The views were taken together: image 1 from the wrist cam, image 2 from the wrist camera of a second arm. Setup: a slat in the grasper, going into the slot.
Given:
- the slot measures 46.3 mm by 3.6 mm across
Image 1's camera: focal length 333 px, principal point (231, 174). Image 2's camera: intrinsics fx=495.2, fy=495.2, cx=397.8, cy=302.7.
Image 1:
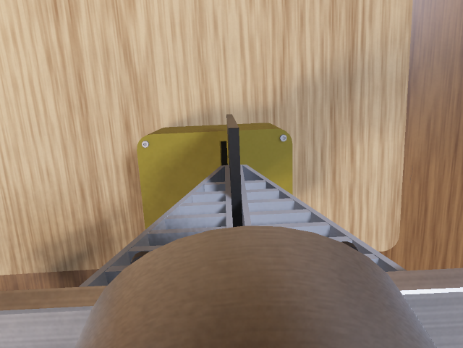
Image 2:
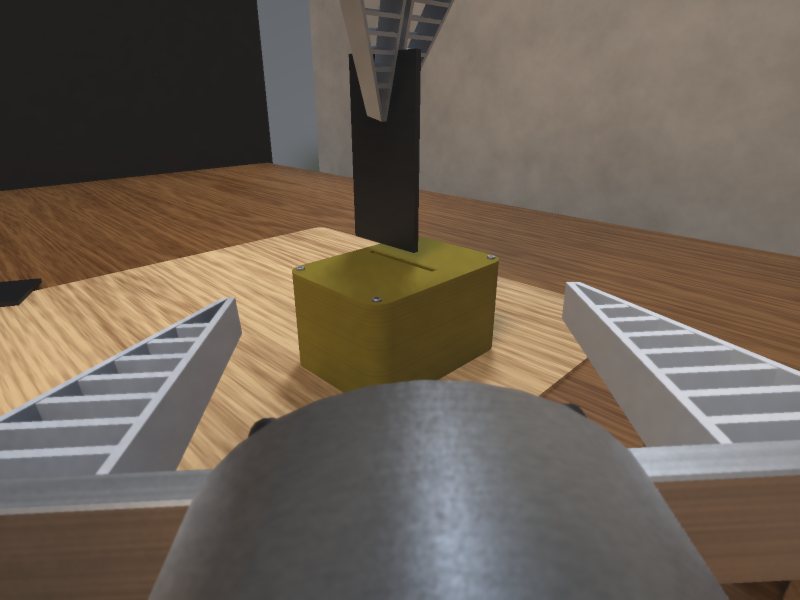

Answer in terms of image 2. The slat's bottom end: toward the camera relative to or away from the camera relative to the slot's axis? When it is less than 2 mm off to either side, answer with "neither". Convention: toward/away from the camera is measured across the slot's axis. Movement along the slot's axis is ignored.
away

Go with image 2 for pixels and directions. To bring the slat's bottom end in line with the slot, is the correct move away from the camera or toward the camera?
toward

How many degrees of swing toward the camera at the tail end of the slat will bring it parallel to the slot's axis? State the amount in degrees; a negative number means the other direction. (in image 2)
0.0

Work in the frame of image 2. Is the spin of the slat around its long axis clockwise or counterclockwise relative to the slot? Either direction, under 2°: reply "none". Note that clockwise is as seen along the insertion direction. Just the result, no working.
none

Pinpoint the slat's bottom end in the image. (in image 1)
(230, 154)

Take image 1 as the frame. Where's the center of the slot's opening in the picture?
(225, 179)

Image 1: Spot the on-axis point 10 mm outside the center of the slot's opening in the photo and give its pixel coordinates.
(225, 183)

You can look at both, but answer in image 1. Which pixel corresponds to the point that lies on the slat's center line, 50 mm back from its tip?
(233, 173)

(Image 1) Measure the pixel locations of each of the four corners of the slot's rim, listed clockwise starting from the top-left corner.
(220, 141), (226, 141), (230, 216), (224, 216)

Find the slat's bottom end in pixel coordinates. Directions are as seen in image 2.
(385, 243)

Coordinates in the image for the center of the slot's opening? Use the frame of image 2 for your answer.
(400, 259)

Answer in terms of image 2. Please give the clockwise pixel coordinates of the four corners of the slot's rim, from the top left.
(368, 251), (373, 249), (436, 269), (431, 271)

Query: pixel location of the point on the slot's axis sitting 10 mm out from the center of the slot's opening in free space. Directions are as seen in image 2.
(400, 241)

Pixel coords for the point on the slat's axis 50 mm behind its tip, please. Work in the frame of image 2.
(383, 146)

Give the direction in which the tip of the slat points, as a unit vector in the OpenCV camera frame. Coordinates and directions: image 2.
[0.00, 0.92, 0.39]

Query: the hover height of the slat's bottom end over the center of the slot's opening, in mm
5 mm

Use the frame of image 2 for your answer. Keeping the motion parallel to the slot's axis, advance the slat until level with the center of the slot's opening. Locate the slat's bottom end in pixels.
(385, 251)

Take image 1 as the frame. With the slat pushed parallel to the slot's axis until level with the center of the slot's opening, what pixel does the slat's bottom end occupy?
(230, 153)

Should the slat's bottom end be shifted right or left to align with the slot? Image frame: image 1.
left

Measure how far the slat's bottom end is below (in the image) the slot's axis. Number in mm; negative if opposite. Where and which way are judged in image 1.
-16

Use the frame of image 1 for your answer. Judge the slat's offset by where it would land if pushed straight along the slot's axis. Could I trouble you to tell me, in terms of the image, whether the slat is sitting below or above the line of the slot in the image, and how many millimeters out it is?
Above, 16 mm
